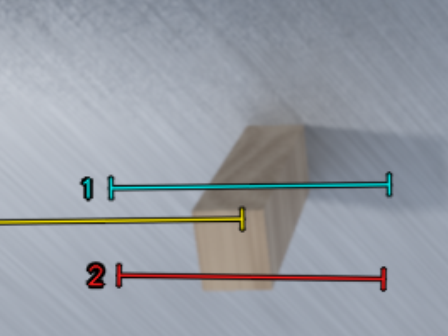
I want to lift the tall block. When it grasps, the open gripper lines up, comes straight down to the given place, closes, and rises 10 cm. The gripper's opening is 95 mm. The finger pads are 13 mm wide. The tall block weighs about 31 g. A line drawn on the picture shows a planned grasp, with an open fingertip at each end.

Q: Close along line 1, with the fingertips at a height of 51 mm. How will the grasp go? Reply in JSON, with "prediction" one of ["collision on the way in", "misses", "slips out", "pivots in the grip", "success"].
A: {"prediction": "success"}
